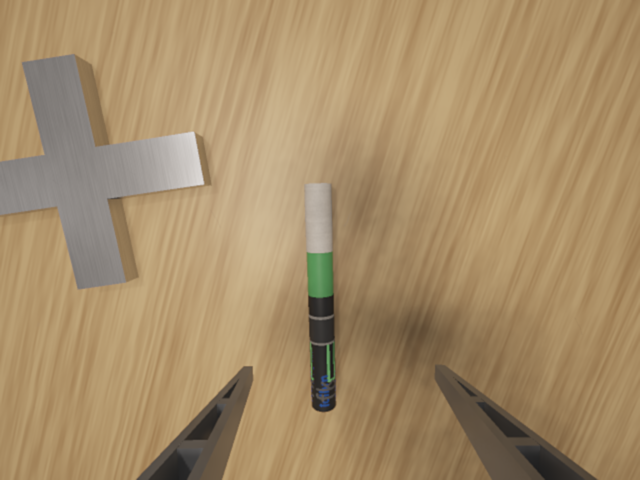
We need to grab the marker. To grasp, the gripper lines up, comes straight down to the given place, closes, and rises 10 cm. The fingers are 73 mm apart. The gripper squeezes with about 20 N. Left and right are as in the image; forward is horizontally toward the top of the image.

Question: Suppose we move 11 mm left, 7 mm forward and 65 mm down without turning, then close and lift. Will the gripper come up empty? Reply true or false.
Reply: true
